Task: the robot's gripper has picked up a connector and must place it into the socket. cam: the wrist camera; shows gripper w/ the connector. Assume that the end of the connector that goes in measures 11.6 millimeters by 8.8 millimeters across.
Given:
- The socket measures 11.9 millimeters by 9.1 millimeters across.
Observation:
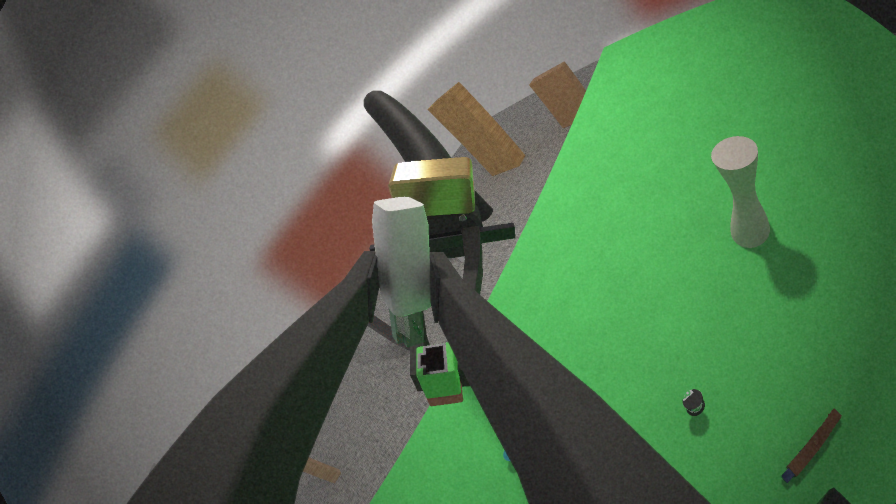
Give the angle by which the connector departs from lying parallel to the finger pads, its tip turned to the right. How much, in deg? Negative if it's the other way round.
5
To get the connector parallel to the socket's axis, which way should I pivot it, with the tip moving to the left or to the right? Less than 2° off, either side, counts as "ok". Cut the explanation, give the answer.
right
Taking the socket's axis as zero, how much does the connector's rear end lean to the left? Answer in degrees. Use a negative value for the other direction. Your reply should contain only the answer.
-11
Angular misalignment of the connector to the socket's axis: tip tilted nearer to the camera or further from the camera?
nearer
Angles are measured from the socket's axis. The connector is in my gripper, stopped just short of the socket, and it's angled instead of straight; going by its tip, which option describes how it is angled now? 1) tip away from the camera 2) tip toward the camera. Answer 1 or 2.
2
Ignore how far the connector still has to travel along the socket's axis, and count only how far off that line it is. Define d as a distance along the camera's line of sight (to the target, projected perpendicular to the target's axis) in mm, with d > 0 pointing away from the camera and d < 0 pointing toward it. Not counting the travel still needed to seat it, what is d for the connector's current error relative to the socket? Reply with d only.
4
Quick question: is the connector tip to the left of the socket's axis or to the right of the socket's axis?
left
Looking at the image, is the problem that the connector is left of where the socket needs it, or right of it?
It's left of it.
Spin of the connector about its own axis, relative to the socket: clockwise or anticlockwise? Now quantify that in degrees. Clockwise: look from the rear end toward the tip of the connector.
26° anticlockwise
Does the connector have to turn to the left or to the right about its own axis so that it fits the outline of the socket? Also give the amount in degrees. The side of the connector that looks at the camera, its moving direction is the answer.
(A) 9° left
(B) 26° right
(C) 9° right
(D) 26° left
D
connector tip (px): (409, 336)
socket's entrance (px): (434, 358)
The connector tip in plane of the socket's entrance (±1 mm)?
no
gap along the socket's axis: 12 mm
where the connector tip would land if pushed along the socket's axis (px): (417, 357)
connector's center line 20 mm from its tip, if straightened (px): (394, 294)
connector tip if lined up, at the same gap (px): (427, 337)
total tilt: 13°
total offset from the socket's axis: 7 mm
